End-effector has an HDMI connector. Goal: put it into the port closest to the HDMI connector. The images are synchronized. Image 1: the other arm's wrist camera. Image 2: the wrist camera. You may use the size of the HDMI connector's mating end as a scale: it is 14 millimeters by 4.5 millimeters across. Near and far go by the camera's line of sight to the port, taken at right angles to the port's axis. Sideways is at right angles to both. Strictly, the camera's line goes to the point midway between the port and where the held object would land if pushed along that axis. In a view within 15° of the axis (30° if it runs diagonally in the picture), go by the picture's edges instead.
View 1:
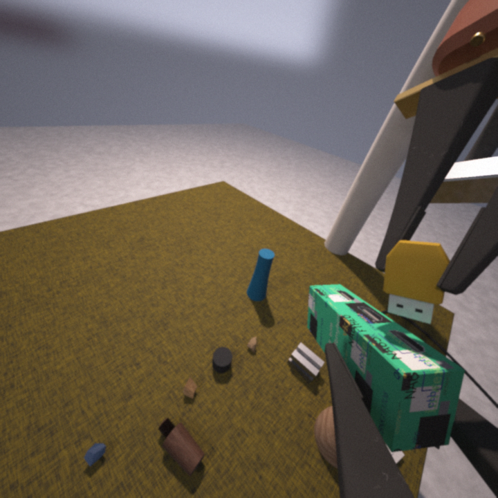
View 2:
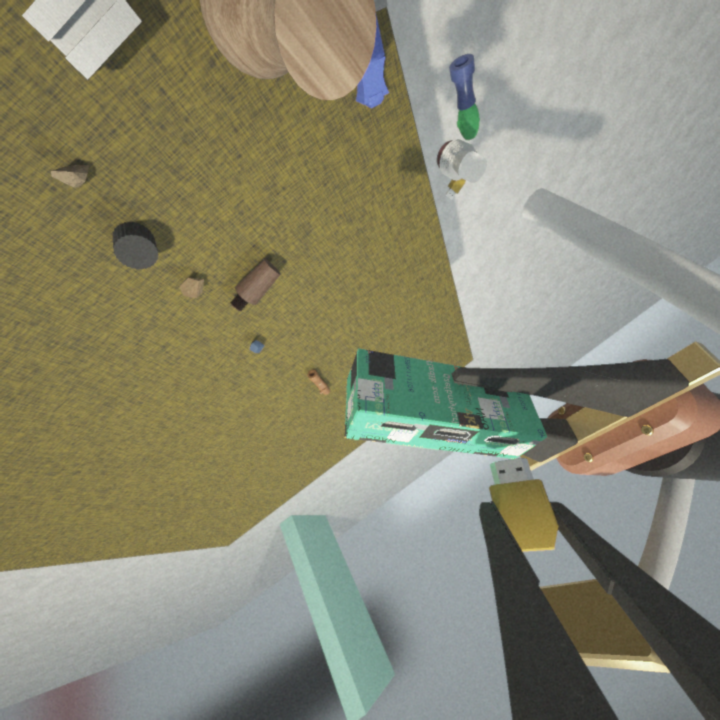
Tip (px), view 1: (408, 315)
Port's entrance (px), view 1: (407, 340)
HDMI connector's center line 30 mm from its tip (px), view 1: (418, 243)
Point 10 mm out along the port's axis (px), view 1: (410, 317)
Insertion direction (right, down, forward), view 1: [0.00, 0.98, 0.19]
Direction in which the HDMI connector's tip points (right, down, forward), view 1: [0.04, 0.98, 0.22]
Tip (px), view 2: (507, 461)
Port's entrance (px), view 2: (503, 440)
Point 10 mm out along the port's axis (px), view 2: (510, 463)
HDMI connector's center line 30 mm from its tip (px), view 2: (534, 548)
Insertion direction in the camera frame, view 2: [0.01, -0.76, 0.65]
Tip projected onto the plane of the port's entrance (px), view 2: (500, 438)
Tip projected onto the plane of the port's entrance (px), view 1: (405, 337)
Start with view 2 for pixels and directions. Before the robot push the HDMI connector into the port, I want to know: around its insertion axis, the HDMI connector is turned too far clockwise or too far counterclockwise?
Too far counterclockwise
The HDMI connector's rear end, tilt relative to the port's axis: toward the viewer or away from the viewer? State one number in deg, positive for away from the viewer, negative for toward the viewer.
2.4
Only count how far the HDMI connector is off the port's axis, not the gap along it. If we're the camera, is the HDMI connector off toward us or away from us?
toward us
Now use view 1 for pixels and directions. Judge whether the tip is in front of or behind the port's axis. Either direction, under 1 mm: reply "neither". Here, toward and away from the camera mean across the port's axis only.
Behind
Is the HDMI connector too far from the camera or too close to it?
Too far from the camera, by 1.8 mm.
